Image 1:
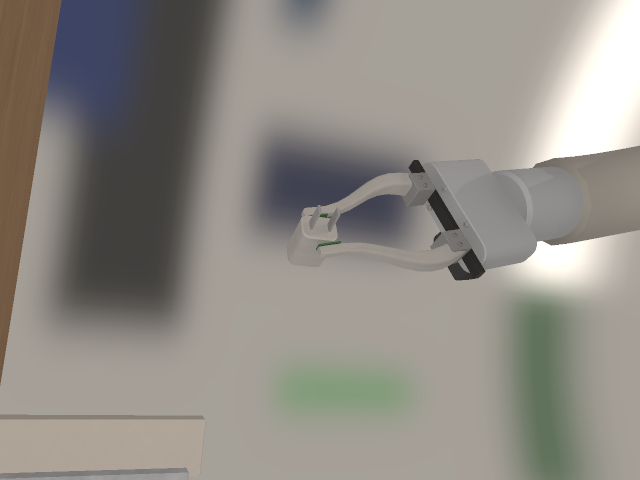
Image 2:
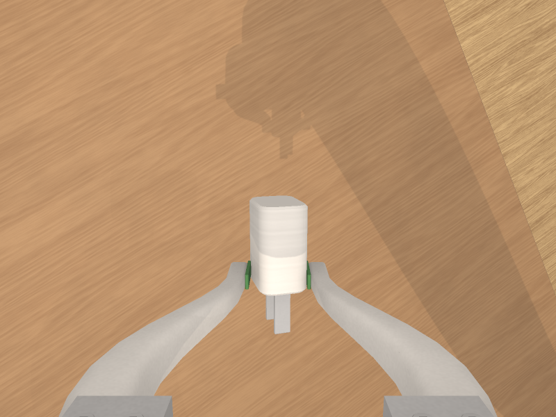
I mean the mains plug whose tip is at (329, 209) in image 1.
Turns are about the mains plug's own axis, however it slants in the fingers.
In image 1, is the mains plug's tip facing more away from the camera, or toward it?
toward

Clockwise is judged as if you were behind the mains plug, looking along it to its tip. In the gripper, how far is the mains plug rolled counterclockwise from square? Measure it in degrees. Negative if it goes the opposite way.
16

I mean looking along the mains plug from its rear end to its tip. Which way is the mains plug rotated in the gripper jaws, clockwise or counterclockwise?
counterclockwise
